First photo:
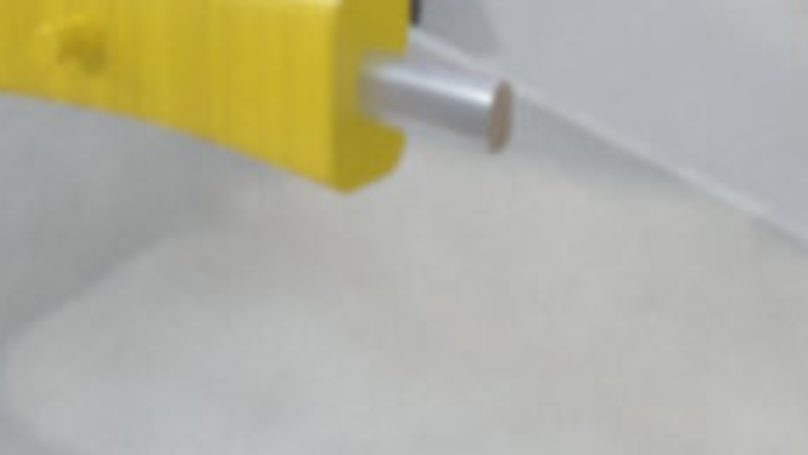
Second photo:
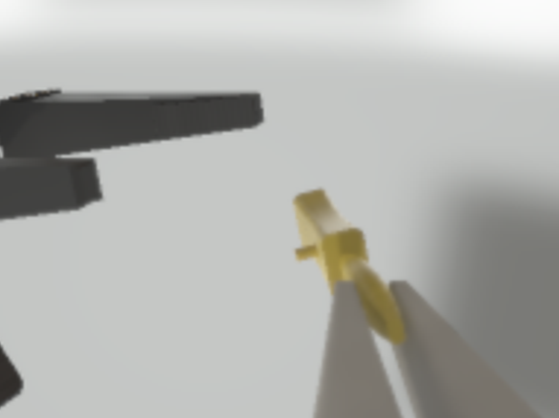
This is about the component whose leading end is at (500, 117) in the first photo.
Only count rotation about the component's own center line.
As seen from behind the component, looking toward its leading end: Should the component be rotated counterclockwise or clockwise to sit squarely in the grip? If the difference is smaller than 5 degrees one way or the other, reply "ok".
clockwise

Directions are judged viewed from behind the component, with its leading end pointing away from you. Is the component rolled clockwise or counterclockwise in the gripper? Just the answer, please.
counterclockwise
